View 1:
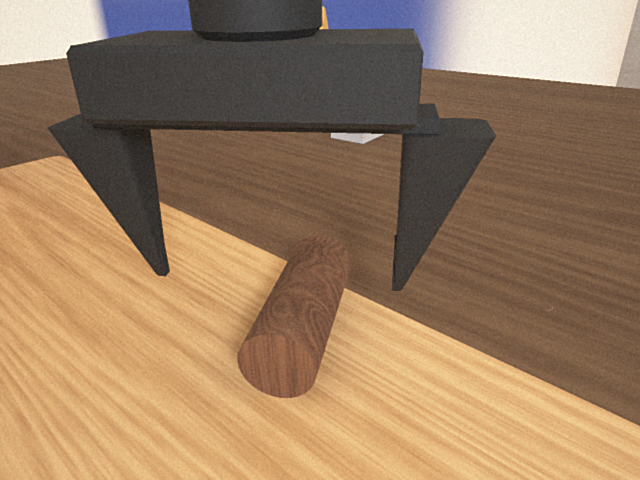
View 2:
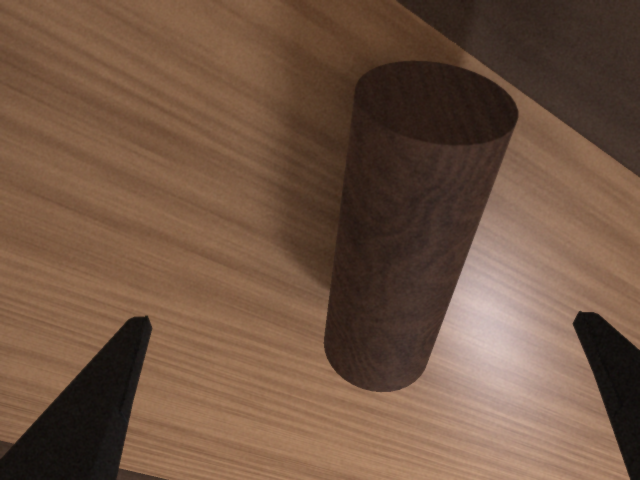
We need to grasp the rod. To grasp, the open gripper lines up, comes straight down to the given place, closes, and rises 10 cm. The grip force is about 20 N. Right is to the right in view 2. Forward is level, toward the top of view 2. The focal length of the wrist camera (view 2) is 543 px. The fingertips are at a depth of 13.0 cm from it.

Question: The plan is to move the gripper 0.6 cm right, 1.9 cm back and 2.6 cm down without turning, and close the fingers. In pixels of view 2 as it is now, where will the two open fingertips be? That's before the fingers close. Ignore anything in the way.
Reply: [202, 288] and [543, 284]

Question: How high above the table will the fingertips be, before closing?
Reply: 0.7 cm

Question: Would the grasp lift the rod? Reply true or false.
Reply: true

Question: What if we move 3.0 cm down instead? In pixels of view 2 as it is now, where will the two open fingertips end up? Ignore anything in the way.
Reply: [173, 236] and [538, 232]

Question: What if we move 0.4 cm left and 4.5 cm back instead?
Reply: [168, 413] and [511, 409]
